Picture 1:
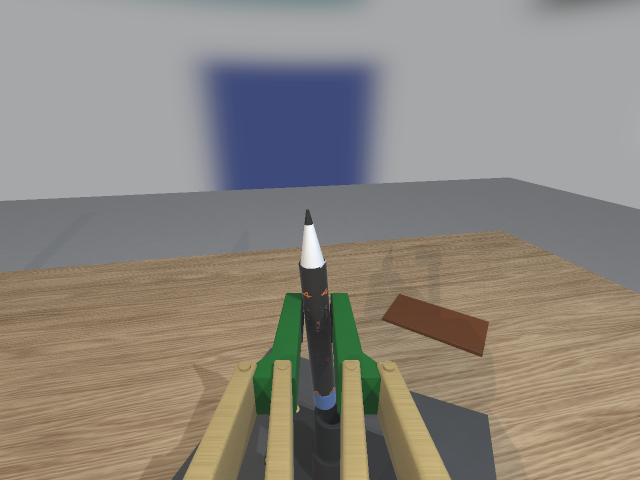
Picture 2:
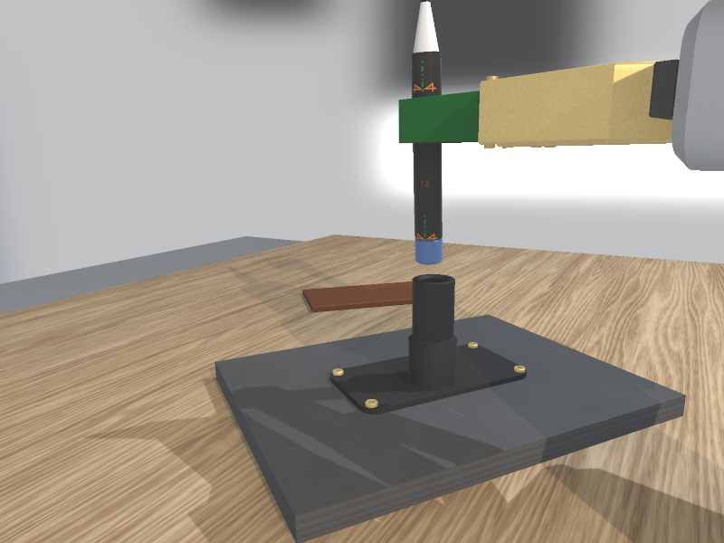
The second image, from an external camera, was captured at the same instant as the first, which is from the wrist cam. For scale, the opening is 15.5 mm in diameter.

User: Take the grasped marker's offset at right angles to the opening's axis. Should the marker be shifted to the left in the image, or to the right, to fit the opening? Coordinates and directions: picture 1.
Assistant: It should be shifted to the right.

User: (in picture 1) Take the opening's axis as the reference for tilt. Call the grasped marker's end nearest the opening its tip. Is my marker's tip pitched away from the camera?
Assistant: Yes.

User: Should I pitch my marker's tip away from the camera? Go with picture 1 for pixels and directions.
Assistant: No.

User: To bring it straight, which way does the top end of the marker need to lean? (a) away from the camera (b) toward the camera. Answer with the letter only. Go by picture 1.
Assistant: a

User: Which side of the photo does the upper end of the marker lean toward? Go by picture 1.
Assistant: The left.

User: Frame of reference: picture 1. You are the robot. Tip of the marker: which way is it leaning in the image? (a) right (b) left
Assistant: a

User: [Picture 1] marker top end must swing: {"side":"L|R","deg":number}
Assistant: {"side":"R","deg":4}
